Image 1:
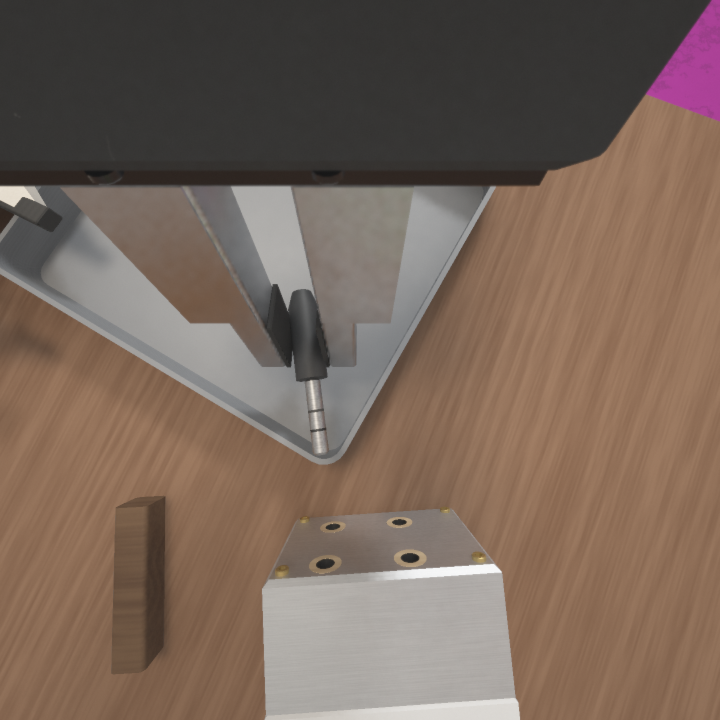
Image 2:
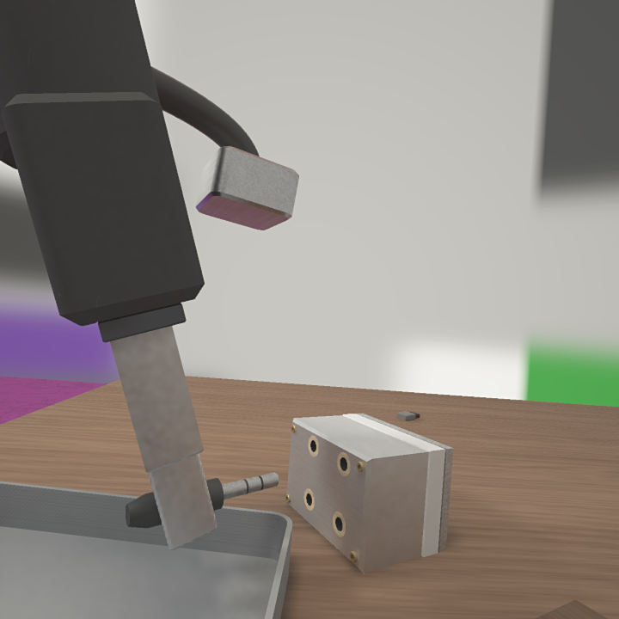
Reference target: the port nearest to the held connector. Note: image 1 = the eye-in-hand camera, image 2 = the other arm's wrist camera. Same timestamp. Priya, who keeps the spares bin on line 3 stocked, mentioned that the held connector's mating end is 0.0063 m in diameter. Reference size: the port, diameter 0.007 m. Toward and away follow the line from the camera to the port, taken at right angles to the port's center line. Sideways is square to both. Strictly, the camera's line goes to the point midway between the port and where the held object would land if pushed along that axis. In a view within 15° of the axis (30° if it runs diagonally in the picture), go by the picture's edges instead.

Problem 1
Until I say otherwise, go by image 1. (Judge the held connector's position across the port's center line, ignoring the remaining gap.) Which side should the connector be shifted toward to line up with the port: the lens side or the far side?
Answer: the lens side
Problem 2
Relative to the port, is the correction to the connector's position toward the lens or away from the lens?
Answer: Toward the lens
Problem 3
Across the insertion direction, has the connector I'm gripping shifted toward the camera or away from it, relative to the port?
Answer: It has shifted away from the camera.
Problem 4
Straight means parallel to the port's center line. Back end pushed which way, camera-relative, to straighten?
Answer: Toward the camera.
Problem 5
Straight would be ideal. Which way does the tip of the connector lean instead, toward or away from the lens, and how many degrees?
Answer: Toward the lens, 4°
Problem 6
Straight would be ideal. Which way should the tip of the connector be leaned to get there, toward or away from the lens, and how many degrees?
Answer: Away from the lens, 4°
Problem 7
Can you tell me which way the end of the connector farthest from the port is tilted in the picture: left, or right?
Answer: Left
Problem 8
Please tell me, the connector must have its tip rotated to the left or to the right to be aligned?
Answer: To the left.
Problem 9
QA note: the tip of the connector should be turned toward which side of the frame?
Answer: Left
